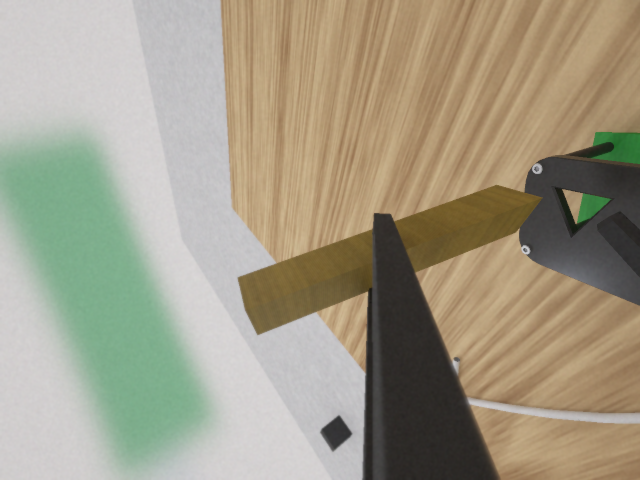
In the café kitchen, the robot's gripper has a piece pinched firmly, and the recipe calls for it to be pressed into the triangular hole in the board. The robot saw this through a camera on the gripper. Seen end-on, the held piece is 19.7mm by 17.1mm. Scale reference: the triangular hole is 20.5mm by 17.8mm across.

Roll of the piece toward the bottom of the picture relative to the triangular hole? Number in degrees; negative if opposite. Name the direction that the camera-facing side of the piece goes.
0

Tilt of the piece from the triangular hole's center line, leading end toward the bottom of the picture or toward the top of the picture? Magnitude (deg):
up, 1°

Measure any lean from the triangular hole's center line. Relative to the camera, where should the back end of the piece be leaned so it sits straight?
Toward the camera

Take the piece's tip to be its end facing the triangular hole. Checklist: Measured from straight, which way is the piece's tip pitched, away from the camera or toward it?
The tip is pitched 8° toward the camera.
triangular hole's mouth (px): (577, 207)
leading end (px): (517, 205)
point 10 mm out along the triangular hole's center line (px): (560, 214)
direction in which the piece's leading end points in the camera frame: [0.92, -0.32, 0.20]
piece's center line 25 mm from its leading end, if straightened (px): (465, 223)
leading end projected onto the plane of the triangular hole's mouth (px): (569, 187)
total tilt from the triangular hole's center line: 8°
